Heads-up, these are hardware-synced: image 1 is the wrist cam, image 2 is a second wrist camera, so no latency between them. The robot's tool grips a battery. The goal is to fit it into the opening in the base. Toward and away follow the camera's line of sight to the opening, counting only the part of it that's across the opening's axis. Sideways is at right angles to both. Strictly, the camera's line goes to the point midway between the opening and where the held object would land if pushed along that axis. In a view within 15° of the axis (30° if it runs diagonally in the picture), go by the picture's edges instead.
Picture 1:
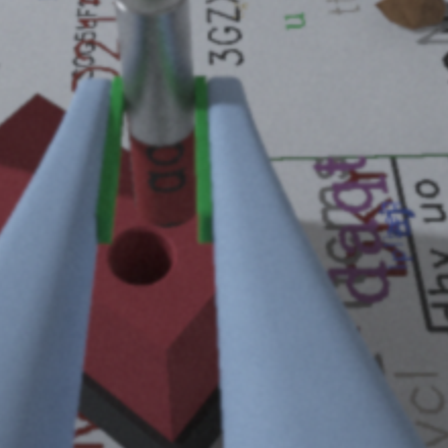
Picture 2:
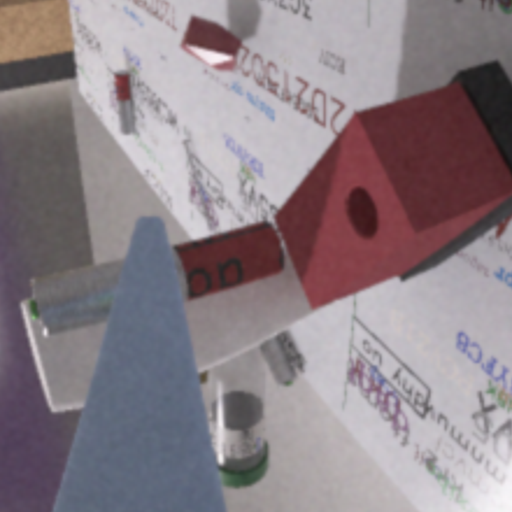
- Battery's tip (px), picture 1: (167, 202)
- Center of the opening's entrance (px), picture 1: (141, 255)
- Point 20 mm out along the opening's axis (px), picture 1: (135, 183)
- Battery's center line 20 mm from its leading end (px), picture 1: (160, 113)
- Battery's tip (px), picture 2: (273, 246)
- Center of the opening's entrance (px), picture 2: (361, 212)
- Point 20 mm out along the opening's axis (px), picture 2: (279, 239)
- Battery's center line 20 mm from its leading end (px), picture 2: (171, 275)
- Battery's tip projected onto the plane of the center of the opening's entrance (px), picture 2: (387, 207)
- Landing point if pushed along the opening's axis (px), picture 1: (173, 299)
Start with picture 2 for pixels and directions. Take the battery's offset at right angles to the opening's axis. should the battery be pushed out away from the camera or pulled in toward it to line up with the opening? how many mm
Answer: pushed out away from the camera, 10.4 mm
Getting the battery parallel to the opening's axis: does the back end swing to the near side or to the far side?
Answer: Near side
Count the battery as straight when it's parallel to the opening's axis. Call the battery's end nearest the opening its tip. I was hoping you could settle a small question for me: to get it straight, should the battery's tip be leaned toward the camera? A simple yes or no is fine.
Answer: No
